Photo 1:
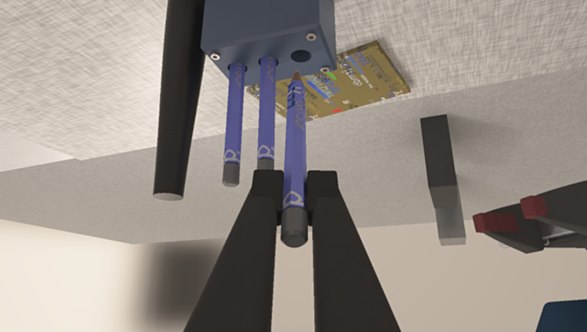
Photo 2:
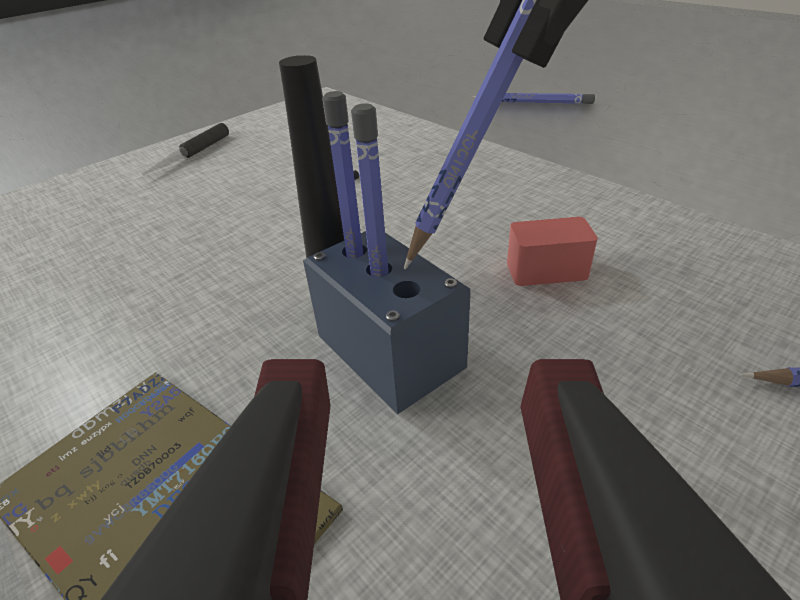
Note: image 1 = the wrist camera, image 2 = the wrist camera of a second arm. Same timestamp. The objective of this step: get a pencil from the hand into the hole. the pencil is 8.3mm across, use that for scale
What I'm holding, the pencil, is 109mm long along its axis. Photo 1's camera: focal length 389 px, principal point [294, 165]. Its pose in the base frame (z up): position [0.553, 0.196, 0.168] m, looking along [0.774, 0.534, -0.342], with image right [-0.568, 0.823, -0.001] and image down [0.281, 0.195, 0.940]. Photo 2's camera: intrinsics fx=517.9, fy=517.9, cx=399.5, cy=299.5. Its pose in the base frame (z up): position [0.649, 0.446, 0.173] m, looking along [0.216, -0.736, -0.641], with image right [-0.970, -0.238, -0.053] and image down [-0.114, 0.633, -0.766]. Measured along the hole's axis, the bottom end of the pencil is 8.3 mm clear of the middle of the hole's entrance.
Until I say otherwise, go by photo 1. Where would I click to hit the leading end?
[296, 69]
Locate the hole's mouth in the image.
[301, 56]
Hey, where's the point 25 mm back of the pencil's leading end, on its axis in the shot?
[296, 94]
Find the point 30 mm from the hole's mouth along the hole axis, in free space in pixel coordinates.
[301, 108]
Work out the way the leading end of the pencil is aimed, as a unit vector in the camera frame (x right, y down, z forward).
[0.01, -0.65, 0.76]
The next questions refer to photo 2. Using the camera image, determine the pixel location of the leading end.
[404, 268]
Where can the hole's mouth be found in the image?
[406, 289]
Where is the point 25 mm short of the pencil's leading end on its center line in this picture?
[433, 211]
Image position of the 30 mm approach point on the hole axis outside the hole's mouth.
[402, 222]
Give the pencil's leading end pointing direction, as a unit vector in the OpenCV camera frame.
[-0.41, 0.80, 0.43]
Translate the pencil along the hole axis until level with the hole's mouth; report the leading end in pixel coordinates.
[405, 285]
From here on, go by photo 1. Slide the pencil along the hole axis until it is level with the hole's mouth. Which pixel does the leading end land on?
[296, 55]
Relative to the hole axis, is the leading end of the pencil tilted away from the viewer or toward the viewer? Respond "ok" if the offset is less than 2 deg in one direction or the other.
Away
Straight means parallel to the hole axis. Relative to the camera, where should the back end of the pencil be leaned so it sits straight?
Away from the camera
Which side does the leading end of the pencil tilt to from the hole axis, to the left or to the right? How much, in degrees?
0 deg
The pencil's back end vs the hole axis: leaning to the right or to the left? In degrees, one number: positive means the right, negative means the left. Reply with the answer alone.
0
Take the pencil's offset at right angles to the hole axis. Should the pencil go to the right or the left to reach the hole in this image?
The right
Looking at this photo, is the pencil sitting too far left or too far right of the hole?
It's sitting too far left.
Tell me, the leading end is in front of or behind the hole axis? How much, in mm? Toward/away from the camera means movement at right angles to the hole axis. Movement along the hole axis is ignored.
0.5 mm in front
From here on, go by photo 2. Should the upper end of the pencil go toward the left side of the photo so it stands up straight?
Yes
